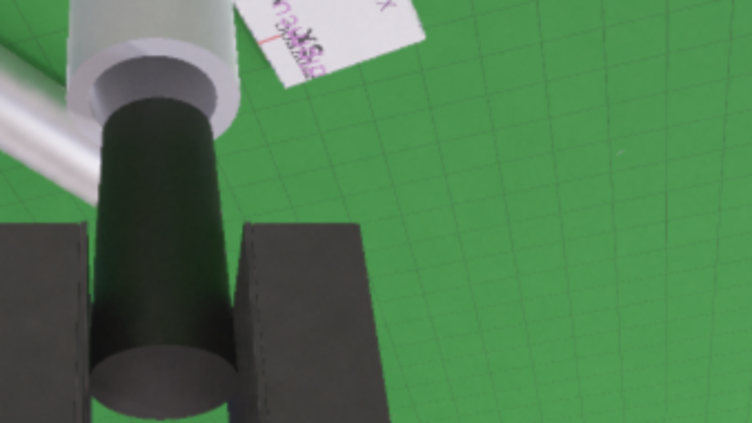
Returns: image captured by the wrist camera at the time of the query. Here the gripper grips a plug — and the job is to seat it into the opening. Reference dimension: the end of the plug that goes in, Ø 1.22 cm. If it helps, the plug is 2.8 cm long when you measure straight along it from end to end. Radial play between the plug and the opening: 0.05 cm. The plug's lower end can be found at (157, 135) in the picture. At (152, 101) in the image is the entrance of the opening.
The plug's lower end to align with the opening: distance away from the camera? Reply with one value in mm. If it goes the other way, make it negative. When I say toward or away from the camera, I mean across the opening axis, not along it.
-1.2
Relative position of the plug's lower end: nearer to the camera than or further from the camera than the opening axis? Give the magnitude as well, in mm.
1.2 mm further
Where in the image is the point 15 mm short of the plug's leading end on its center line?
(160, 257)
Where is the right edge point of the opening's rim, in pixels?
(217, 99)
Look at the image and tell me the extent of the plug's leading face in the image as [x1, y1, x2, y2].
[101, 97, 212, 171]
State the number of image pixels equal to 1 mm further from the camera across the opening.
6.8
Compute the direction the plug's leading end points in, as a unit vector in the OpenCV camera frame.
[0.00, -0.78, 0.62]
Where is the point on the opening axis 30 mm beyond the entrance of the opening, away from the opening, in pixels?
(158, 358)
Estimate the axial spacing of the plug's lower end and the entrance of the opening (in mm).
3.6
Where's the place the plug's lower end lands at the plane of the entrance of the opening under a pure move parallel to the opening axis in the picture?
(156, 109)
